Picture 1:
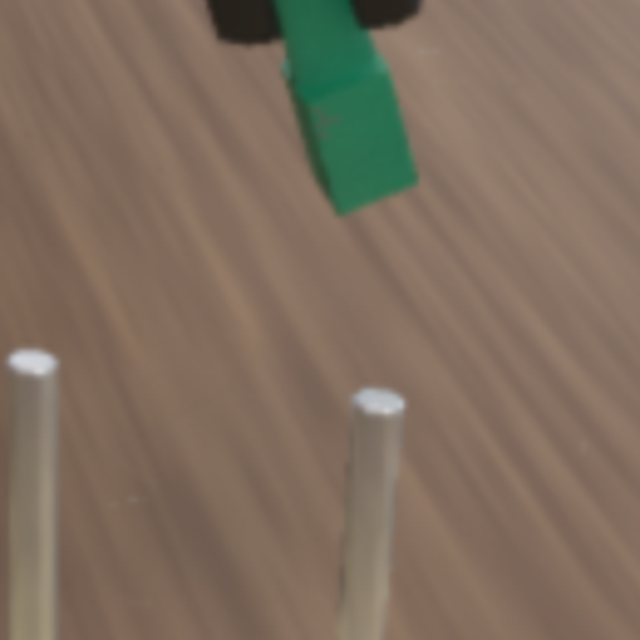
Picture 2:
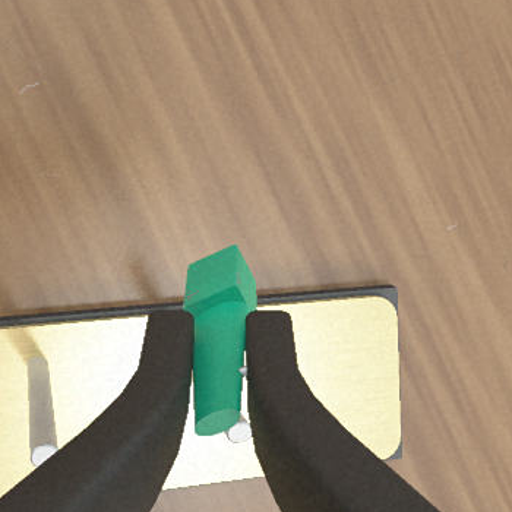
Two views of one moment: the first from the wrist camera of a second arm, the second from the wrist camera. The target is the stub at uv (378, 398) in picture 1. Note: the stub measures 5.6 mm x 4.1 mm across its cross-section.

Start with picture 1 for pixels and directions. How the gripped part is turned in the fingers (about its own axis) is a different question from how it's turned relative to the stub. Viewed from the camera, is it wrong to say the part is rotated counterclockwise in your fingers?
No
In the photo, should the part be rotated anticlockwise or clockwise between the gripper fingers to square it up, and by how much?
It should be rotated 26° clockwise between the fingers.
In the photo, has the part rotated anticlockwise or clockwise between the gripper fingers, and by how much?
It has rotated 26° anticlockwise between the fingers.
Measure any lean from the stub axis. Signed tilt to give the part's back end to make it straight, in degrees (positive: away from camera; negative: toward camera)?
+14°
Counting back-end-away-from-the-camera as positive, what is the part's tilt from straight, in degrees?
-14 degrees
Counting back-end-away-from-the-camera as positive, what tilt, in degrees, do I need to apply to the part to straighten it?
14 degrees
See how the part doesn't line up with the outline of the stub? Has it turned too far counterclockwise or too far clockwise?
counterclockwise
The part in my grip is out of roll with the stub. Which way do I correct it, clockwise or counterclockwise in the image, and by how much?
Clockwise, by 26°.
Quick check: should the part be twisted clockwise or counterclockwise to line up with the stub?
clockwise
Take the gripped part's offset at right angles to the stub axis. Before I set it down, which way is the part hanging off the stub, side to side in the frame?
Left
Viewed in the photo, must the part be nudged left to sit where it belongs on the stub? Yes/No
No
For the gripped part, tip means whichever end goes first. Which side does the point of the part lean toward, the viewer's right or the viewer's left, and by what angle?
The viewer's right, 14°
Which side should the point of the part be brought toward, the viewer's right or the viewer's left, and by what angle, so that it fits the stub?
The viewer's left, 14°
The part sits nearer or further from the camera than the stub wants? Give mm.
Further, 35 mm.
